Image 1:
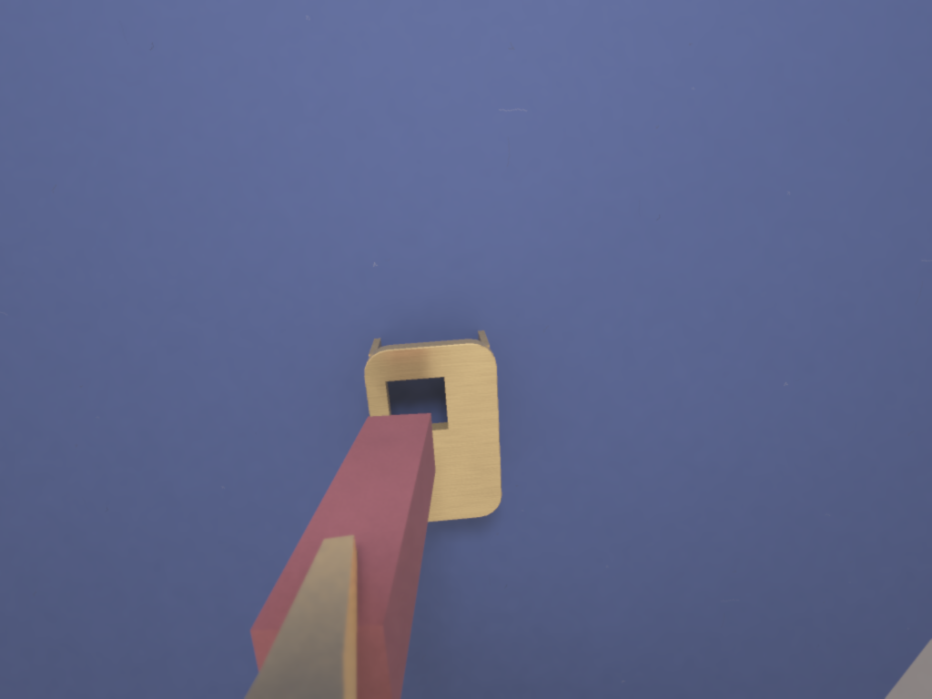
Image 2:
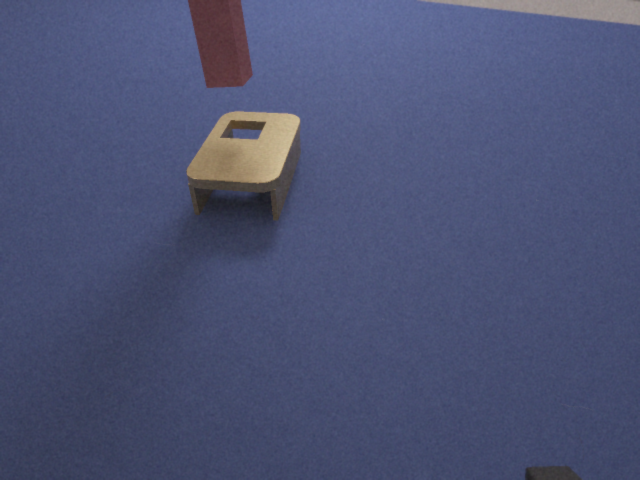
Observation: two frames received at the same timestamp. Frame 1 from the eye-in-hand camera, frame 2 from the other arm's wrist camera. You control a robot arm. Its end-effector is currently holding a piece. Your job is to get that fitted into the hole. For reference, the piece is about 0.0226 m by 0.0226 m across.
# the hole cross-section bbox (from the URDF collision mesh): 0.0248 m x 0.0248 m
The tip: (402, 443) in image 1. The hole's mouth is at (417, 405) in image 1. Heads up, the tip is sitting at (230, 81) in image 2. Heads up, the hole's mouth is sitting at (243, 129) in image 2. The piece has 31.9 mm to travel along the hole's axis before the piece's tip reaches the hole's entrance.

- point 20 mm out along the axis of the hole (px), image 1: (416, 428)
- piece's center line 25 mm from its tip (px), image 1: (391, 478)
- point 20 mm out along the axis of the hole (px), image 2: (240, 100)
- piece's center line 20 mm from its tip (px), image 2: (223, 47)
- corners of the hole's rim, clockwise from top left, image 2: (230, 120), (266, 121), (257, 139), (219, 137)
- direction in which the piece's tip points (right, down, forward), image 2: [0.09, 0.82, 0.56]
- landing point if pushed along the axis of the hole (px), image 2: (236, 128)
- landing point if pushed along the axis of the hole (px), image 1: (406, 405)
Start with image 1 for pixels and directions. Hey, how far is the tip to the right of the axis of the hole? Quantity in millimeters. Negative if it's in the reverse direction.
-4.7
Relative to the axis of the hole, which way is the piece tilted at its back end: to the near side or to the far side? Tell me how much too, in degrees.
4 degrees to the near side
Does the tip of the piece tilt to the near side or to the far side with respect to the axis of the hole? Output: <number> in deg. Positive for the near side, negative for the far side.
-4
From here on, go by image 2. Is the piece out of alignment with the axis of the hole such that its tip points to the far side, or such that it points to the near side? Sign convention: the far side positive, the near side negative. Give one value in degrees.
-6
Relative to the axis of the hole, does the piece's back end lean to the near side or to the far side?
far side
